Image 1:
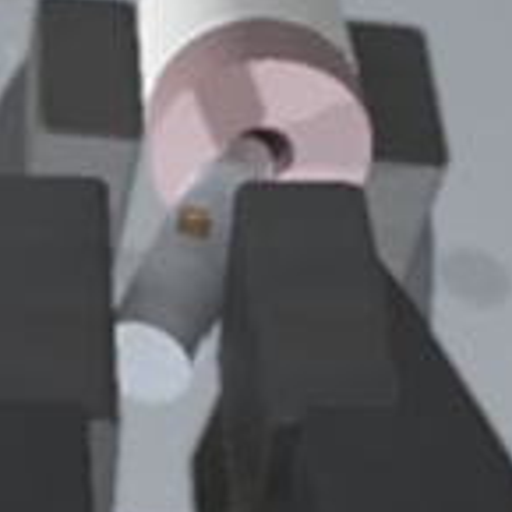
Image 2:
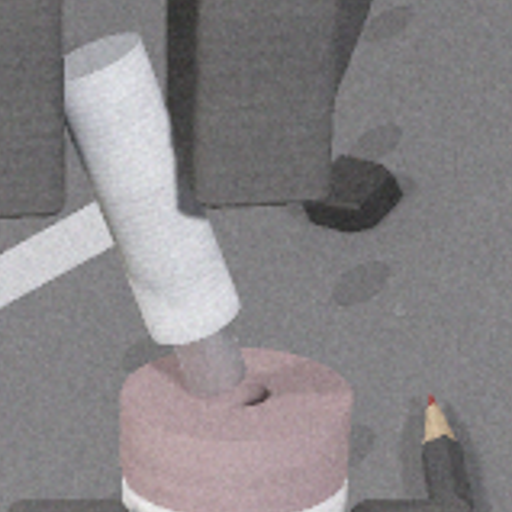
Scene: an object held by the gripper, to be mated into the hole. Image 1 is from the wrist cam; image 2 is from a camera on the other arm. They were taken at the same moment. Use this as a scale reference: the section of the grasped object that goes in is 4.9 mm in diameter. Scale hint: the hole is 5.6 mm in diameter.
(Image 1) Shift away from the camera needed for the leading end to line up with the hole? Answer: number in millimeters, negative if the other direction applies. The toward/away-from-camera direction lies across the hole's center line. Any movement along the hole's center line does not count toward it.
0
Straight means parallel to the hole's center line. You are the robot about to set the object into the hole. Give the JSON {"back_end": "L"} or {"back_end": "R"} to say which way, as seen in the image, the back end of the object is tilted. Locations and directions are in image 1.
{"back_end": "L"}
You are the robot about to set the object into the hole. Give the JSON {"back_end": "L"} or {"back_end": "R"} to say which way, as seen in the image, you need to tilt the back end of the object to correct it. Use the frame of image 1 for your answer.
{"back_end": "R"}
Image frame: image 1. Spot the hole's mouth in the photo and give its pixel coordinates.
(261, 154)
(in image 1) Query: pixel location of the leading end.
(246, 159)
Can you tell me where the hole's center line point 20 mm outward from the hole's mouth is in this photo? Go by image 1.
(284, 299)
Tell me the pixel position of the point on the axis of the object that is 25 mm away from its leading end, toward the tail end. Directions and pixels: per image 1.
(156, 334)
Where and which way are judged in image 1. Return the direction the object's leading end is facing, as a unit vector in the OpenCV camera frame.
[0.34, -0.59, 0.73]
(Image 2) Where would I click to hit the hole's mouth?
(236, 392)
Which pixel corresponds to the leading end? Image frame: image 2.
(219, 381)
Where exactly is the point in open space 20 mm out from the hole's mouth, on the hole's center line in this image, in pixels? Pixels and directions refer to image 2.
(243, 151)
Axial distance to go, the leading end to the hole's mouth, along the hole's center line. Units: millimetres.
1 mm
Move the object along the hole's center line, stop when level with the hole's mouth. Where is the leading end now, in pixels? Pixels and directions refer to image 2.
(219, 392)
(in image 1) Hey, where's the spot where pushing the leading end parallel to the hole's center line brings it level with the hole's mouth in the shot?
(245, 153)
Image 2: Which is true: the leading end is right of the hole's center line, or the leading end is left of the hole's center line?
left
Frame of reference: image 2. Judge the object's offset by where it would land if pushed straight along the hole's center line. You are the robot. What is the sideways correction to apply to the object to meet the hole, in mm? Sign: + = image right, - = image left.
+1 mm
